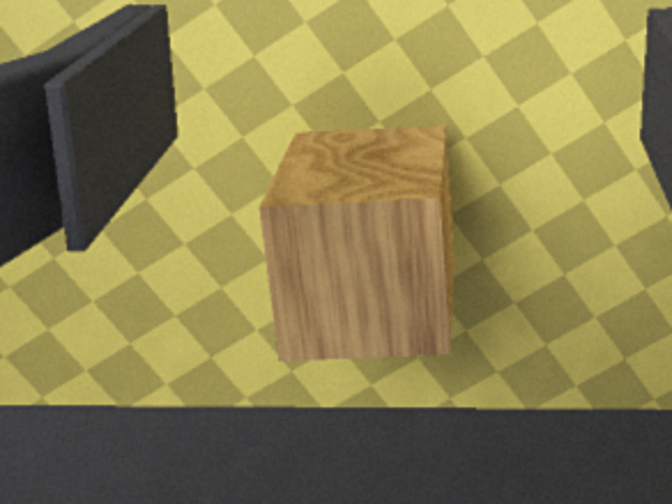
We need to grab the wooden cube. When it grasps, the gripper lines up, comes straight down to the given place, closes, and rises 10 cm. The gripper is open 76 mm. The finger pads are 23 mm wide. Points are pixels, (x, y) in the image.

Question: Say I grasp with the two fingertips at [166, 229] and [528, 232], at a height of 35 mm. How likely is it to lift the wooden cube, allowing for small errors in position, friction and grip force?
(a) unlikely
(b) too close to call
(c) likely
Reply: b
